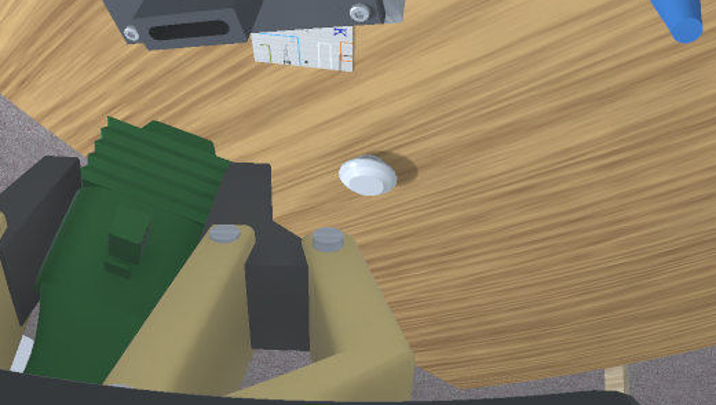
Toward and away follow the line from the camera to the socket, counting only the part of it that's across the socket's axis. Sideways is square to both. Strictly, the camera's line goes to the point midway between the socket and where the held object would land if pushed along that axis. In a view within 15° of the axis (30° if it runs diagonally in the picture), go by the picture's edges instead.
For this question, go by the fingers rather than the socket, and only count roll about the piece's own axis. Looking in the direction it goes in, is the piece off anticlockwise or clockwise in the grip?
clockwise
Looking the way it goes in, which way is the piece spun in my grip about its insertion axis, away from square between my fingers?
Clockwise
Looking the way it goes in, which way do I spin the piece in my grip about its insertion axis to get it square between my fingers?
Counterclockwise
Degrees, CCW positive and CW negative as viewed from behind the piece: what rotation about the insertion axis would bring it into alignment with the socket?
31°
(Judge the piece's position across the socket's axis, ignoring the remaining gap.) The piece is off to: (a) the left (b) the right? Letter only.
b
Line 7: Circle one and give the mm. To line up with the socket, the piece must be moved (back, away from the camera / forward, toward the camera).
Forward, toward the camera, 17.1 mm
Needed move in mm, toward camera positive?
17.1 mm
